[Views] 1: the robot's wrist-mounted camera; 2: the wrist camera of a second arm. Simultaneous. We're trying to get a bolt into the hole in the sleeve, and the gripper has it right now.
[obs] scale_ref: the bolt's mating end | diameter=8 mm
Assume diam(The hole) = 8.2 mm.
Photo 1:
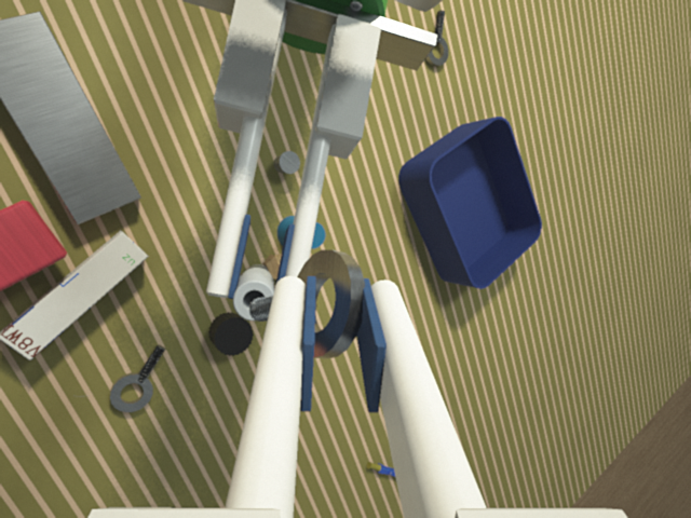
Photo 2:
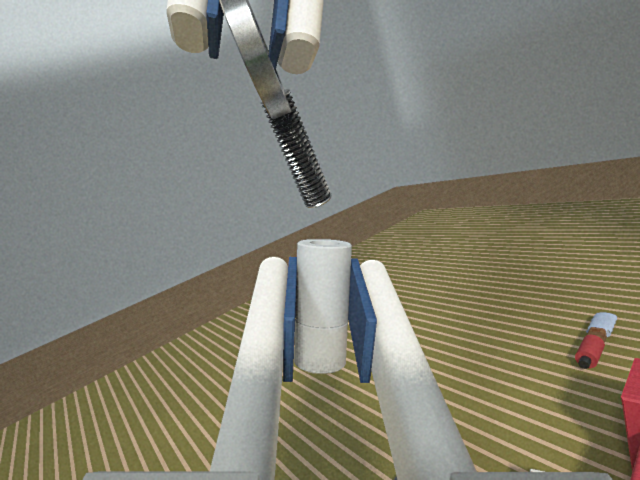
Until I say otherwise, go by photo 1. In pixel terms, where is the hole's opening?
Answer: [254, 301]

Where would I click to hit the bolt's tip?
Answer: [259, 309]

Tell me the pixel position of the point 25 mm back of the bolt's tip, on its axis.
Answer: [298, 306]

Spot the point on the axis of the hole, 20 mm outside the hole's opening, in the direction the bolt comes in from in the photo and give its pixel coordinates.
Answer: [252, 314]

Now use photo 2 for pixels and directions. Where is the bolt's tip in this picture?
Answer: [318, 200]

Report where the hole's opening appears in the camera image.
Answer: [324, 242]

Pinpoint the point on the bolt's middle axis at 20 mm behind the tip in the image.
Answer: [289, 131]

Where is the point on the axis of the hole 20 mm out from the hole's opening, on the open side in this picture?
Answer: [327, 168]

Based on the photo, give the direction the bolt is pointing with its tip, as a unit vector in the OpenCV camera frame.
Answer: [0.36, 0.81, 0.46]

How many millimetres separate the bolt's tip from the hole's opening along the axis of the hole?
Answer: 11.4 mm

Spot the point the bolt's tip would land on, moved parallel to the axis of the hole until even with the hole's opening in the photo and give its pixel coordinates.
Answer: [317, 242]

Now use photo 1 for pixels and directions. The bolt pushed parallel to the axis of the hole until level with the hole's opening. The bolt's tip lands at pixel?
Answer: [260, 302]

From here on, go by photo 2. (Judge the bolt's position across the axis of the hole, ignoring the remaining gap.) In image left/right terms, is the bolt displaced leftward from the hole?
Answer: Yes

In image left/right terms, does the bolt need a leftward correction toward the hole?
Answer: No

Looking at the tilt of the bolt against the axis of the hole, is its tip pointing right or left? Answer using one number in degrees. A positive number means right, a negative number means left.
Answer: 23

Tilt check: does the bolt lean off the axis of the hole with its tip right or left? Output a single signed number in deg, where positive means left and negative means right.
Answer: -23

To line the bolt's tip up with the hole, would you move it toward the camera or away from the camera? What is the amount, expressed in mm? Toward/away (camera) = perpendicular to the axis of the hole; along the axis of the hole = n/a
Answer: 0.0 mm

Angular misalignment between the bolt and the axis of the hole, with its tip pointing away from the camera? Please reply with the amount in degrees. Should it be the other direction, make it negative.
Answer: 22

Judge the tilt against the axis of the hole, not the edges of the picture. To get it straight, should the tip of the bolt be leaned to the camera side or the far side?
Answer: Lean it 22° to the camera side.
